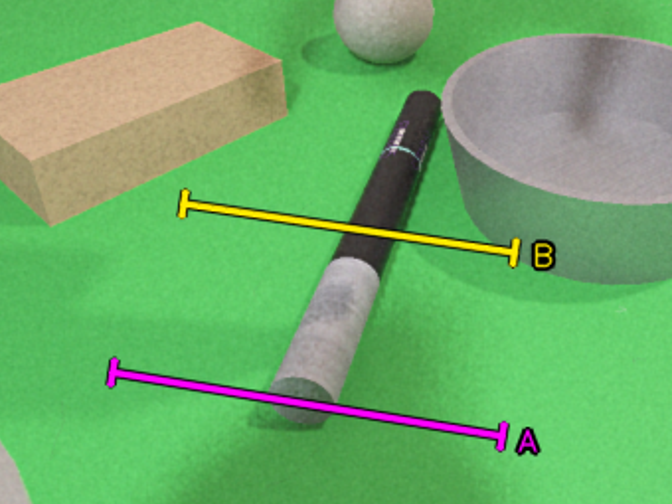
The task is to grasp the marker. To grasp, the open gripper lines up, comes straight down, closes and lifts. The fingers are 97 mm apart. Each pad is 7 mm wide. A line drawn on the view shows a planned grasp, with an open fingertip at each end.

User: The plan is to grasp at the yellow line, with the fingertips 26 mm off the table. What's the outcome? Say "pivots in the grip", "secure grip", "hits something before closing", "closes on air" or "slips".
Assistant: closes on air
